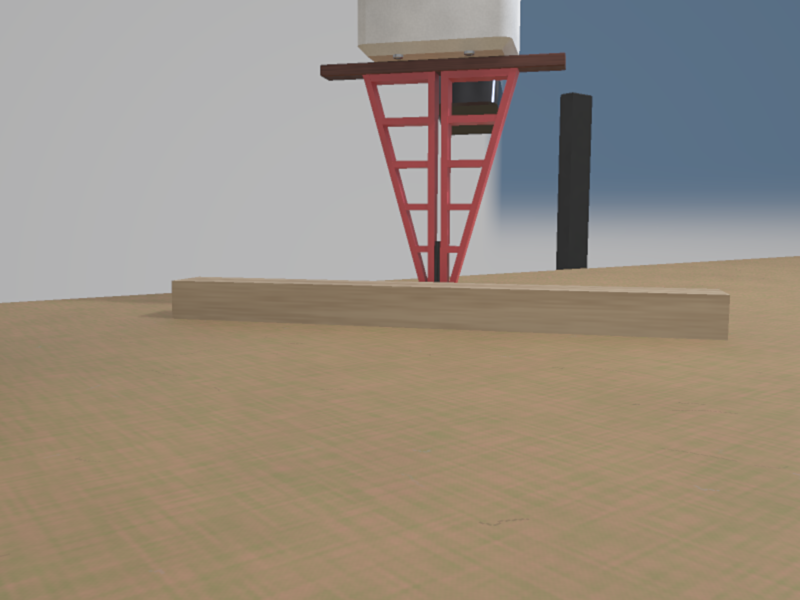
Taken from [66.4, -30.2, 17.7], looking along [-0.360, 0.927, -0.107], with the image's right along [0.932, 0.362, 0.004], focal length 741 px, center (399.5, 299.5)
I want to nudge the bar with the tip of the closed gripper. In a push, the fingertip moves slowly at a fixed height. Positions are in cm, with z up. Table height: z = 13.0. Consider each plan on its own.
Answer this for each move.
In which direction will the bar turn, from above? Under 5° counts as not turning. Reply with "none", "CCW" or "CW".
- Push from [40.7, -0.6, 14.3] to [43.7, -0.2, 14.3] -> none
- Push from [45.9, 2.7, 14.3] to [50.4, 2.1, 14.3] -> none
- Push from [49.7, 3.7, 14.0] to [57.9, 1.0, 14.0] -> none
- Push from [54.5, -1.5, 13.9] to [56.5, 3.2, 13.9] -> none
